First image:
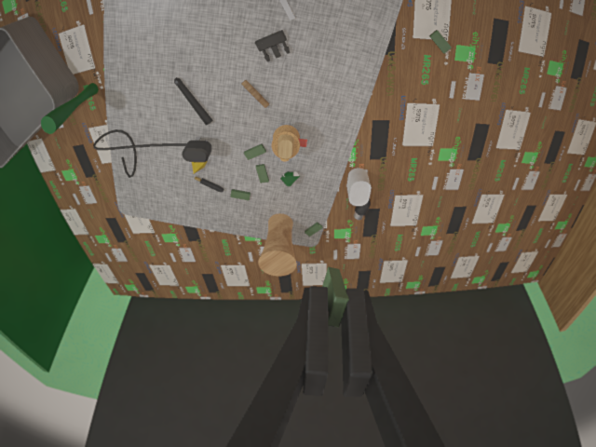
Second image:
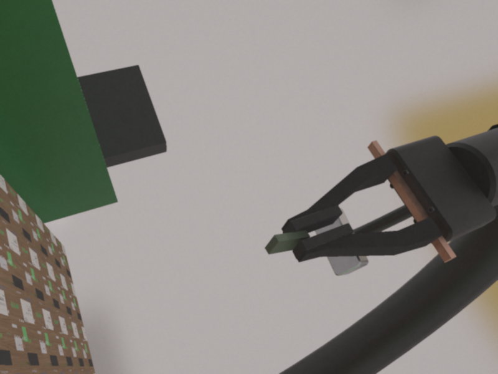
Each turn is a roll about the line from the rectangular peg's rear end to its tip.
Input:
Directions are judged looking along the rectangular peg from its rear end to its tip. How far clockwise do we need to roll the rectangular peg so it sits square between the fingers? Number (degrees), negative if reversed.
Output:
-10
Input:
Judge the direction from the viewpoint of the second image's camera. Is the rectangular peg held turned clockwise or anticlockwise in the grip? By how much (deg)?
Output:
Anticlockwise, 10°
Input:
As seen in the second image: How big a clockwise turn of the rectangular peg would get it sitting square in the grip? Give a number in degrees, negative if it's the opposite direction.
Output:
10
